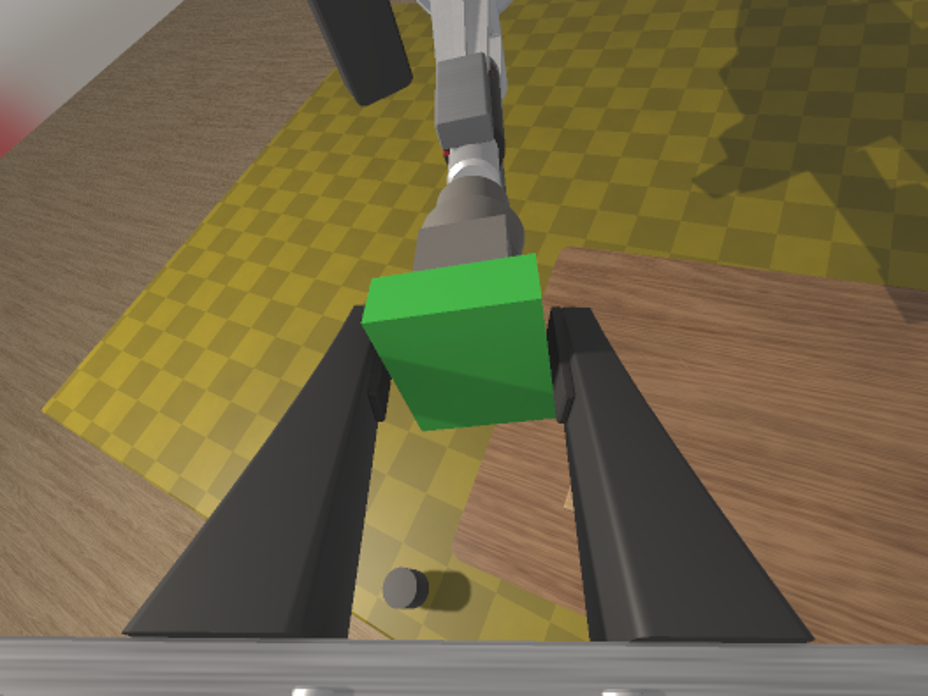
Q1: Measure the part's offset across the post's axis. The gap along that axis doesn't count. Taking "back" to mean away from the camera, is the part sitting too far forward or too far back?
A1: too far forward
